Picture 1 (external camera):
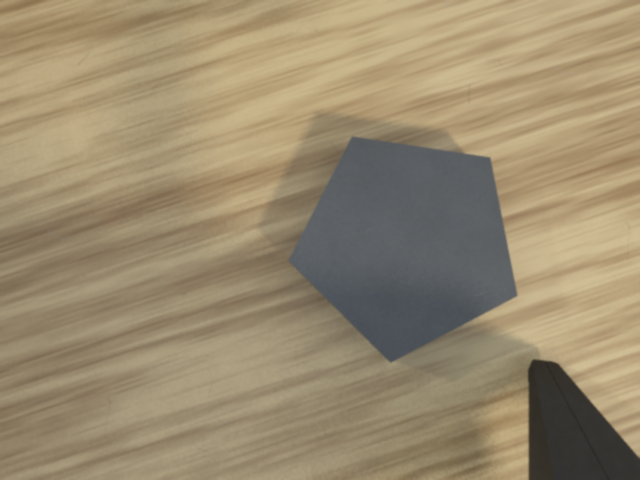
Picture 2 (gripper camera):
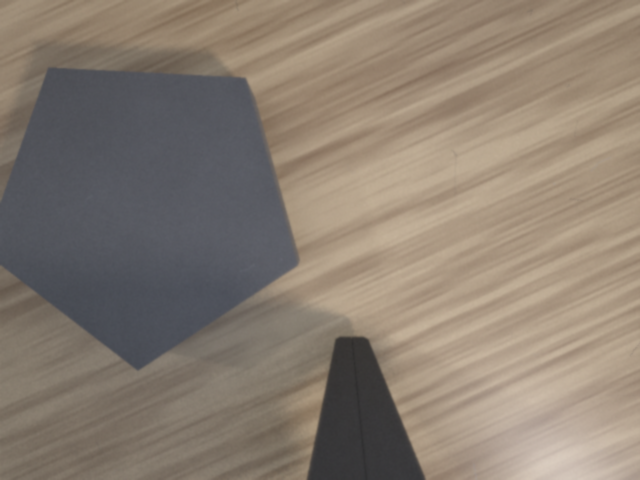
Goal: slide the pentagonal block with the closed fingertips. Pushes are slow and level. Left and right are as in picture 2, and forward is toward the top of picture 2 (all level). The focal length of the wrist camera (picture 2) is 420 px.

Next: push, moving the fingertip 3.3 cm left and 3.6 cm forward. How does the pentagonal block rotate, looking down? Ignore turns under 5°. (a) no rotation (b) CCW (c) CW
b
